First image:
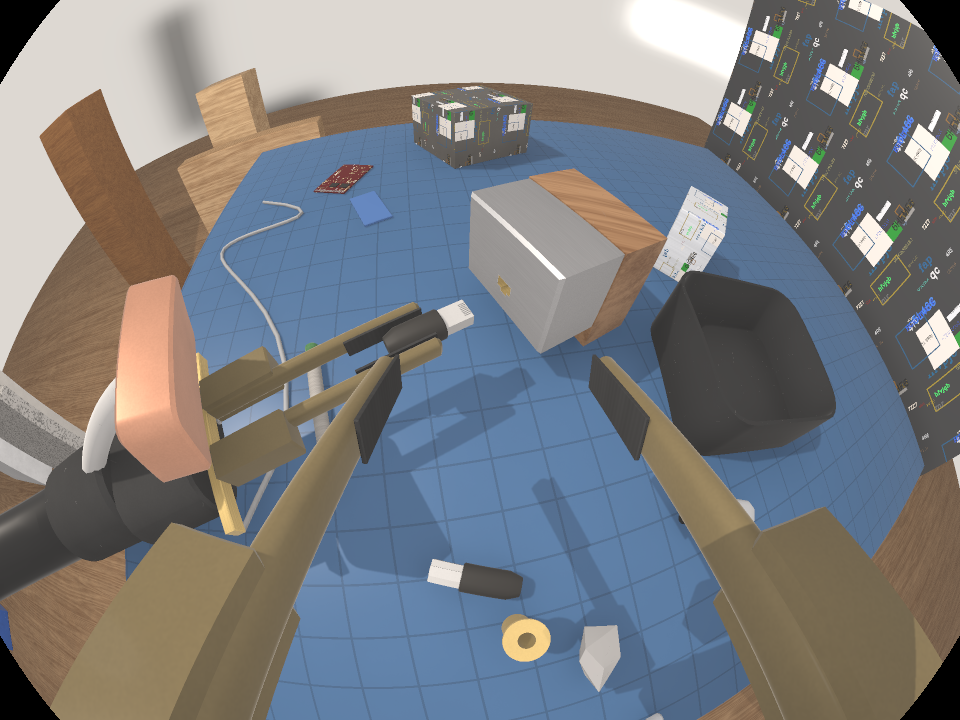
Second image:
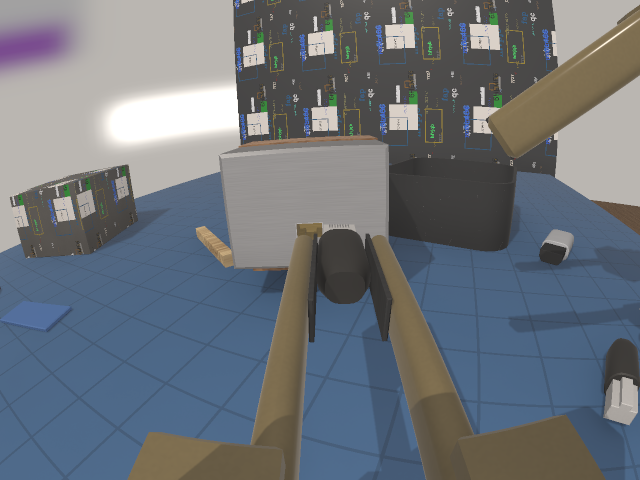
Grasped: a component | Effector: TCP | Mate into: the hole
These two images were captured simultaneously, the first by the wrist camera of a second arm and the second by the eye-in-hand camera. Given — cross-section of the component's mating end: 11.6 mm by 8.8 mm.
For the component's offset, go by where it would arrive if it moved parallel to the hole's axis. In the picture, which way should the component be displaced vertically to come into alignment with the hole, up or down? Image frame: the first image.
Up

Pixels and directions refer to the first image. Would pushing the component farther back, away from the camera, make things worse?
No

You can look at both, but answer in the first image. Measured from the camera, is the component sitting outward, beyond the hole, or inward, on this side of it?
Inward

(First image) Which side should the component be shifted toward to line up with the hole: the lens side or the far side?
the far side
